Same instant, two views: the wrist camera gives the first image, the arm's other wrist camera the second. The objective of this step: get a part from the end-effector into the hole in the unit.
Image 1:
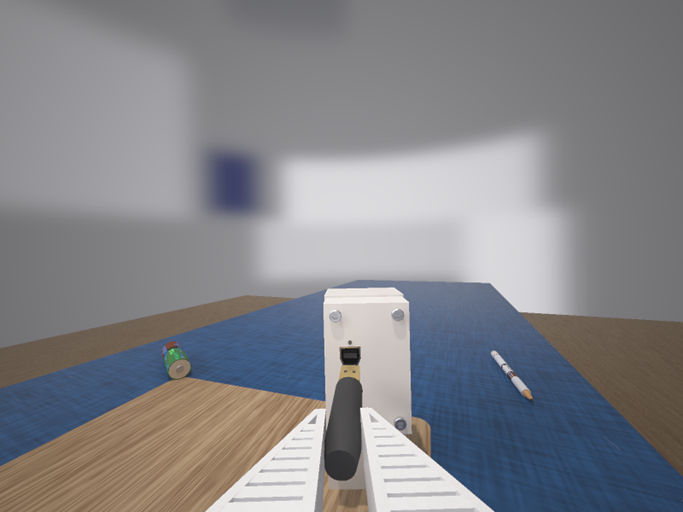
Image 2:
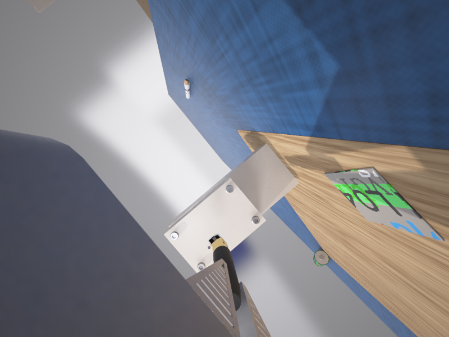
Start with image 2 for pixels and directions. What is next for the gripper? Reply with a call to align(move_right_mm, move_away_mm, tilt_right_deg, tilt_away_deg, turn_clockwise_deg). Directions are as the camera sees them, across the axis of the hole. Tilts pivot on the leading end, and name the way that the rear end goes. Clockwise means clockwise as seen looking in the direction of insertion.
align(-2.7, 2.4, -4, -2, 0)
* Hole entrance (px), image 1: (350,356)
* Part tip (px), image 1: (350,373)
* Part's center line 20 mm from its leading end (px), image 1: (347,401)
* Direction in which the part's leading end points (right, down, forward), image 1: [0.09, -0.04, 0.99]
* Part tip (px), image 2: (220,243)
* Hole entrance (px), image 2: (216,241)
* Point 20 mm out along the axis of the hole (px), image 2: (215,256)
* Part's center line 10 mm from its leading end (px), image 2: (221,252)
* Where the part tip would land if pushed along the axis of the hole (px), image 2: (220,238)
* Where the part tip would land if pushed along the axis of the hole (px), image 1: (350,364)
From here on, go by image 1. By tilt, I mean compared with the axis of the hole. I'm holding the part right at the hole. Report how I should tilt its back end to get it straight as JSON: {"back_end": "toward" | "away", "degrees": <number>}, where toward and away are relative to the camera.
{"back_end": "toward", "degrees": 1.9}
